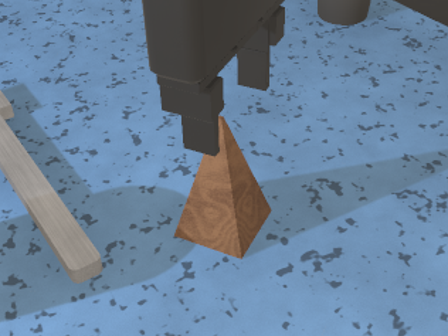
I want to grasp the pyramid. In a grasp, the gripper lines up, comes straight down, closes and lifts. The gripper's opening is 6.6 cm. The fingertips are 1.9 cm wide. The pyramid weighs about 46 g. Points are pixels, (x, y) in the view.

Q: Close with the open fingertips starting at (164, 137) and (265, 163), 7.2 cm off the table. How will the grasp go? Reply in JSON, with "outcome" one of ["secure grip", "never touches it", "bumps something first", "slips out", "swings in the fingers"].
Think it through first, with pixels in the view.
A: Way in: clear.
The fingers overlap it by 1.1 cm from their tips.
Width at the pads: 1.0 cm
Once gripped, the pads press on it about 15° from head-on.
Weight: about 46 g
Center of mass: (222, 197), 0.4 cm horizontally from the middle of where it's gripped
The pads can hold that.
Answer: {"outcome": "secure grip"}
